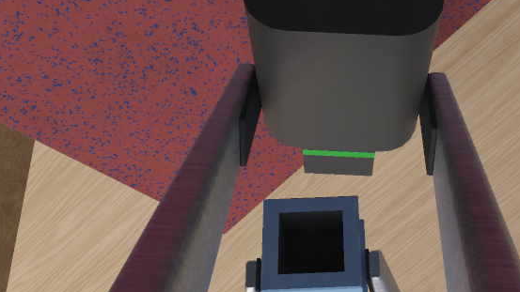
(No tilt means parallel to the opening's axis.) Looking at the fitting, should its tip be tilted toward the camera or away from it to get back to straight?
toward
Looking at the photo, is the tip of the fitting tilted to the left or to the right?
To the left.
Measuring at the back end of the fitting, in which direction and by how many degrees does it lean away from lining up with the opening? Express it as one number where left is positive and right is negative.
-2°
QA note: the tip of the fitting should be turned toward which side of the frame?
Right
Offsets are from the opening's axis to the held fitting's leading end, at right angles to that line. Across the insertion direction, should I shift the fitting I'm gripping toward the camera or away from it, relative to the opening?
I should shift it toward the camera.
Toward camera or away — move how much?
6 mm toward the camera.
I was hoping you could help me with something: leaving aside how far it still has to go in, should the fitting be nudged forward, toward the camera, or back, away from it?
forward
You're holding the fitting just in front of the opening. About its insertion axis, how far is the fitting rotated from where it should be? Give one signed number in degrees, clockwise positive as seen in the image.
+4°
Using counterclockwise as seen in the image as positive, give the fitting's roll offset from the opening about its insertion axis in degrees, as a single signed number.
-4
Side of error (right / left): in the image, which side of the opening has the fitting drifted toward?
Right
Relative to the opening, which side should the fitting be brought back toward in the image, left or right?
Left
